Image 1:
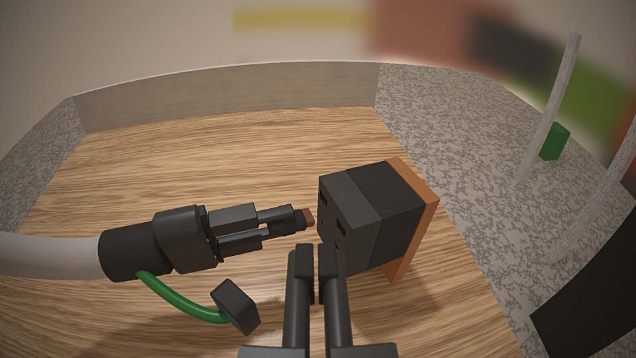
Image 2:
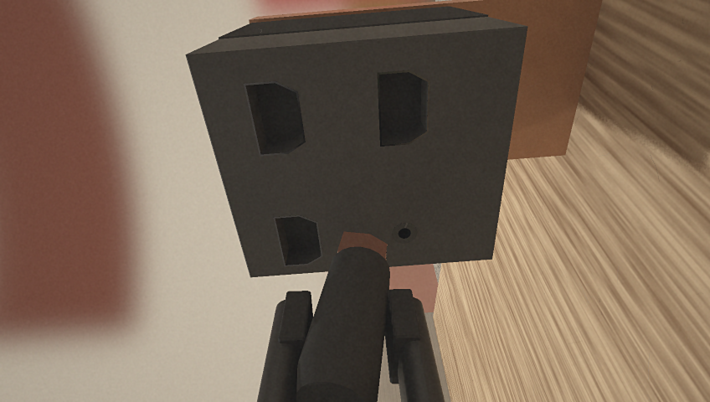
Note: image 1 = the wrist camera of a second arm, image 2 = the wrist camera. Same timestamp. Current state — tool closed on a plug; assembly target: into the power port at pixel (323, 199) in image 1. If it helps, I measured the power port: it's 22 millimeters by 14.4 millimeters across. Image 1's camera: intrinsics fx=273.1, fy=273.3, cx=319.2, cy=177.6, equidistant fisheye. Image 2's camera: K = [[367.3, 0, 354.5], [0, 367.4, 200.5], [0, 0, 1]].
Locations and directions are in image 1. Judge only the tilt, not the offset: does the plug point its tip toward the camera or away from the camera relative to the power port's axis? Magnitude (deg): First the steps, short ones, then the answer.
If it were straight, the plug would be seen about 76° from end-on
It's seen about 67° from end-on
Its tail end leans 76 - 67 = 9° toward the camera, so its tip points away from the camera
So: 9° away

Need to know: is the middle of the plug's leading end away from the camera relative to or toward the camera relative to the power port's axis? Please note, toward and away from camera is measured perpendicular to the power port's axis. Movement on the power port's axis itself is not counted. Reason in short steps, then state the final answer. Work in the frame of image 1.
Image 1: tip at (310, 218), power port at (323, 199)
Image 2: tip at (365, 259), power port at (299, 241)
Let g be the gap along the axis, d the offset away from image 1's camera, and s the offset downward in image 1
s ≈ 17.3 mm
In image 1 it looks 20.0 mm out along the axis: 0.95 g + 0.31 d - 0.01 s = 20.0
In image 2 it looks 22.3 mm across the axis (right is positive): 0.9 d + 0.43 s = 22.3
Solving: g = 15.8 mm, d = 16.5 mm
So: Away

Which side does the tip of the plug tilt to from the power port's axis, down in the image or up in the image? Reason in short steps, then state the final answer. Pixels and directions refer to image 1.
Tip at (310, 218)
50 mm back along its center line: (270, 224)
If it were straight, that would be at (270, 229)
The difference has a component of 4.6 px up in the image
At about 0.88 px/mm, that's 4.6 / 0.88 = 5.2 mm
Its tail end leans asin(5.2 / 50) = 6° that way, so its tip points down in the image
So: Down

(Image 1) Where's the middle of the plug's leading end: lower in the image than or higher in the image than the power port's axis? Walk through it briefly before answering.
Tip at (310, 218), power port at (323, 199)
Gap along the axis ≈ 15.8 mm
Pushed straight in, it lands at (323, 214)
Its miss has a component of 14.7 px down in the image
Scale that way ≈ 0.85 px/mm
Offset = 14.7 / 0.85 = 17.3 mm
So: Lower

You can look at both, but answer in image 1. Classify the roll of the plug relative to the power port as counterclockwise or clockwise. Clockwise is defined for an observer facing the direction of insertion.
Clockwise

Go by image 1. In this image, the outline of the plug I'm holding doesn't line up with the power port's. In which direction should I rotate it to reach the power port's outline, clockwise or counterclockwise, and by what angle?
Counterclockwise, 4°.

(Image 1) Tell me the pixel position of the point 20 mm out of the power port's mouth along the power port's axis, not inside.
(307, 203)

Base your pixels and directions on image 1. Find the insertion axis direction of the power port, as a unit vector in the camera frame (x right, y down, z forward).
[0.93, -0.21, 0.31]

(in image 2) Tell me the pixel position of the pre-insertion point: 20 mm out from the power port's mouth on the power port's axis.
(293, 278)

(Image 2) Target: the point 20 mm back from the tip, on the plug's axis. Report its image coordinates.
(355, 303)

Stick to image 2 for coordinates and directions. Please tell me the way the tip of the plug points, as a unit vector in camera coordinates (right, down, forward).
[0.16, -0.50, 0.85]

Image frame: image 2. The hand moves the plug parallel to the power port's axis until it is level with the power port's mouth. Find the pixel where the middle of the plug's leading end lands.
(362, 232)

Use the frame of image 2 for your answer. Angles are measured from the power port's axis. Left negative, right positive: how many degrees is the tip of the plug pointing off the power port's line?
11°

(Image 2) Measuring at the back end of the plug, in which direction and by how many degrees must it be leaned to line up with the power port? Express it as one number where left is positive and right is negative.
-11°

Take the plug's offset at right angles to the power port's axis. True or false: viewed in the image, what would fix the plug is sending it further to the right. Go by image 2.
False
